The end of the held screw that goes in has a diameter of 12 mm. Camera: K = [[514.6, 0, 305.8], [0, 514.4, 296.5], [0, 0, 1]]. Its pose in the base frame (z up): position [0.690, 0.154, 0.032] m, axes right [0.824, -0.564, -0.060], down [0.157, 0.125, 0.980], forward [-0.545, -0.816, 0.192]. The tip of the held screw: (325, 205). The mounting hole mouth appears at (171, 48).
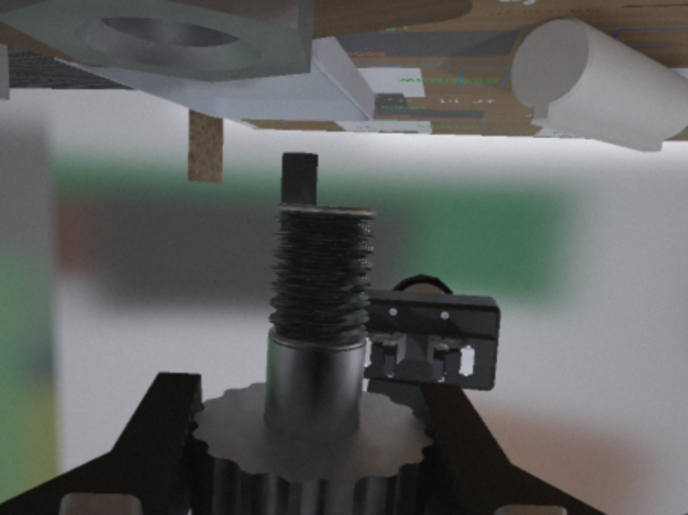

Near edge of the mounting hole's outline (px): (159, 26)
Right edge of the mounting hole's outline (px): (241, 54)
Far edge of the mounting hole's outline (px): (181, 65)
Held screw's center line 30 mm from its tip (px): (309, 452)
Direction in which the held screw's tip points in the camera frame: [0.06, -0.98, -0.18]
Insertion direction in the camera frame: [0.06, -0.98, -0.19]
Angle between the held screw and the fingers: 71°
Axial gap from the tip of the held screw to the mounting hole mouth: 14.4 mm
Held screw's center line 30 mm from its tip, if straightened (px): (309, 451)
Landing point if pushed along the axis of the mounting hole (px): (334, 69)

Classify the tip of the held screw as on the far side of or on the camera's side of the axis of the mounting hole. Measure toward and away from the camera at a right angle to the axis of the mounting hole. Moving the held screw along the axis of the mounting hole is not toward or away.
Far side

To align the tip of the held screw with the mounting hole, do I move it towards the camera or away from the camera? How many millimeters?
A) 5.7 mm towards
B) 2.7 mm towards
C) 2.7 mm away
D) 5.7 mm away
B

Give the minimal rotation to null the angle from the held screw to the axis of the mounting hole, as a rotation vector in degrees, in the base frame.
[1, 0, 0]

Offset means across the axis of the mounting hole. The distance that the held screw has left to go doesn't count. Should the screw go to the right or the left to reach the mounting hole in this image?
The left

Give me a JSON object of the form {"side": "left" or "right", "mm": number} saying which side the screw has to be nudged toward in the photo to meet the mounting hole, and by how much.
{"side": "left", "mm": 16.7}

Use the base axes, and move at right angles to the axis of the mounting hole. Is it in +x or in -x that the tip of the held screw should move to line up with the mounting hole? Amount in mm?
-x, 11.0 mm
